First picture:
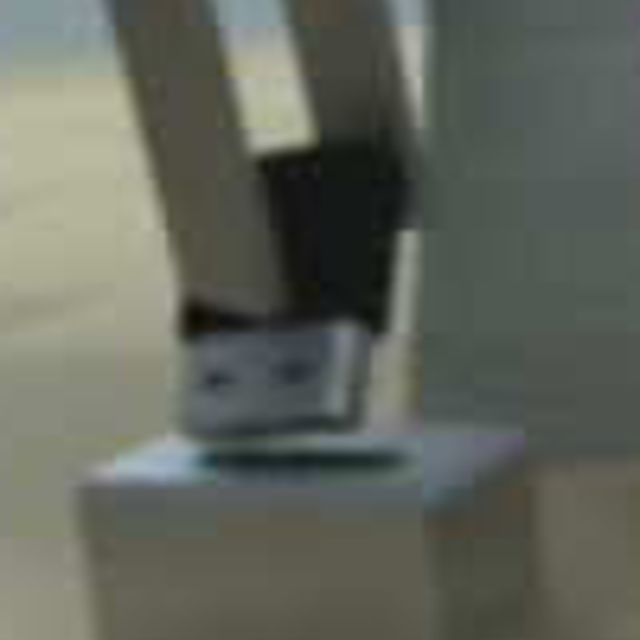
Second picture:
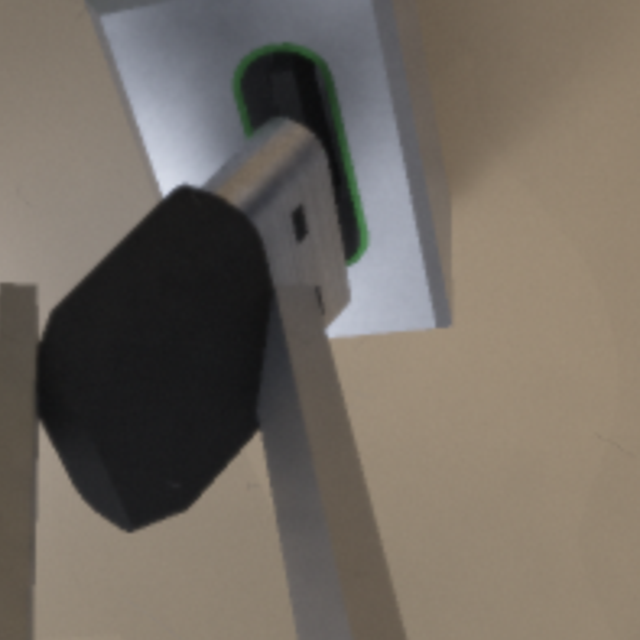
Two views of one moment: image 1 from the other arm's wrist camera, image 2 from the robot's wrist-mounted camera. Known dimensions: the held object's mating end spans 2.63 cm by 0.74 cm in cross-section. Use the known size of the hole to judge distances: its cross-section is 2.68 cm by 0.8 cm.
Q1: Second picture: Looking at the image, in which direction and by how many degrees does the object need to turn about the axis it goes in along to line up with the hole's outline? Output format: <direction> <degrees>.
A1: counterclockwise 6

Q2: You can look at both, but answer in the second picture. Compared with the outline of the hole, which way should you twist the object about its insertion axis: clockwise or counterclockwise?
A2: Twist it counterclockwise.

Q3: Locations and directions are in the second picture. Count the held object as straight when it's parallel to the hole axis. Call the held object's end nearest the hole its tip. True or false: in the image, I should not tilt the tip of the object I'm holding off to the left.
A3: False

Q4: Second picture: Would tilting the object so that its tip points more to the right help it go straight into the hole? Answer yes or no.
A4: no
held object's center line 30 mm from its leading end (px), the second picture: (113, 425)

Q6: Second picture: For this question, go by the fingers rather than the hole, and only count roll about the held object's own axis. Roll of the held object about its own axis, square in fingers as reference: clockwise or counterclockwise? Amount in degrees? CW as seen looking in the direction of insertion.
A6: counterclockwise, 22°
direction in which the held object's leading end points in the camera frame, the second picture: [0.68, -0.67, 0.31]
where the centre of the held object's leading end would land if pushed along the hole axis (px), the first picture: (271, 458)
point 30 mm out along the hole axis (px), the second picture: (274, 381)

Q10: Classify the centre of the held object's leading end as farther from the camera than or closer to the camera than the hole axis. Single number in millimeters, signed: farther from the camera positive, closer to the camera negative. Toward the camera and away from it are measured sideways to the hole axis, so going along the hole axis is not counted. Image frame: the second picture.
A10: 3.6

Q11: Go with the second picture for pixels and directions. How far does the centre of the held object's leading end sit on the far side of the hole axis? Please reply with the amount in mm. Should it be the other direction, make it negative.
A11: 3.6
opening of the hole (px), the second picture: (303, 165)
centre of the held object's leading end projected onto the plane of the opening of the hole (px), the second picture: (313, 195)
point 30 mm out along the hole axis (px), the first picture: (268, 207)
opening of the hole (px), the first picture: (300, 458)
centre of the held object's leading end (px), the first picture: (267, 430)
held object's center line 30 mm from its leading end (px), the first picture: (299, 193)
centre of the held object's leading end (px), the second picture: (310, 217)

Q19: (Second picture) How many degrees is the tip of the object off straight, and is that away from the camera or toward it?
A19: 15°, toward the camera

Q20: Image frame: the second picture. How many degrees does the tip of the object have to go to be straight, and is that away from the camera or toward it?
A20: 15°, away from the camera
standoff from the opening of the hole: 3.4 mm

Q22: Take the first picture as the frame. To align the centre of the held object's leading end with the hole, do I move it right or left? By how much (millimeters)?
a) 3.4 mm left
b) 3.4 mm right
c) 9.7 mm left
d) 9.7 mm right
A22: b

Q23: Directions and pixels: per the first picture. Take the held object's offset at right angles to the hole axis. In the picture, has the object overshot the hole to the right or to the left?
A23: It has overshot to the left.
